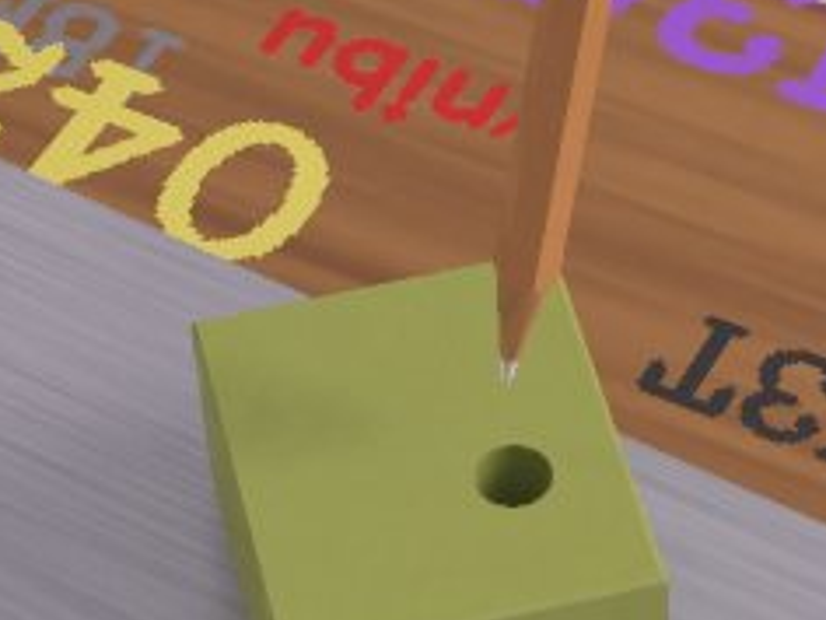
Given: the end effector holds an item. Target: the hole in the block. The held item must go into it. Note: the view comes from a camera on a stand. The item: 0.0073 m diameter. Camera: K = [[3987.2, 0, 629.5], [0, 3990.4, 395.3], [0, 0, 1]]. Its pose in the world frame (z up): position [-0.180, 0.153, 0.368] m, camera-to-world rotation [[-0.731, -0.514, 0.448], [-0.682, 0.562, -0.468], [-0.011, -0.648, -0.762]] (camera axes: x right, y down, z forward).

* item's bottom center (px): [504, 383]
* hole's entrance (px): [513, 476]
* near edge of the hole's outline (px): [514, 507]
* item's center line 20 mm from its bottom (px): [529, 249]
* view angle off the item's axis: 46 degrees
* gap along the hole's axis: 8.7 mm
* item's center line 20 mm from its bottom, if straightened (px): [498, 260]
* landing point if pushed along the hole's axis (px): [507, 434]
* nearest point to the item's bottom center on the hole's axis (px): [510, 425]
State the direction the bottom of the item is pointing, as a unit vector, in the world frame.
[0.06, 0.18, -0.98]
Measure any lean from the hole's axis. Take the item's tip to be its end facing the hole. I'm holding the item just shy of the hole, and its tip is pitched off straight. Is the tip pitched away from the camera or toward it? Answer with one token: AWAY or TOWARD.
TOWARD
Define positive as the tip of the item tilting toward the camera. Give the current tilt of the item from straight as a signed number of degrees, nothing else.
5
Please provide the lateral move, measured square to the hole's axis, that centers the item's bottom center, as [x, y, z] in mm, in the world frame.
[-4.6, 3.8, 0.0]
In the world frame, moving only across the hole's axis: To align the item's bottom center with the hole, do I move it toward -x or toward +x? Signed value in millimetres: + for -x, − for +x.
4.6
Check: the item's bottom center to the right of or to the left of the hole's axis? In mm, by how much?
0.4 mm left
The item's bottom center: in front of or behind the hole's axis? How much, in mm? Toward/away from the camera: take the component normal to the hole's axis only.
5.9 mm behind
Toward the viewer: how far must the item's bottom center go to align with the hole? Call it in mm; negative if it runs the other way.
5.9
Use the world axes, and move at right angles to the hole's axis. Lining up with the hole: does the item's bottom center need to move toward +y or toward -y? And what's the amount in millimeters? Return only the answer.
3.8 mm +y
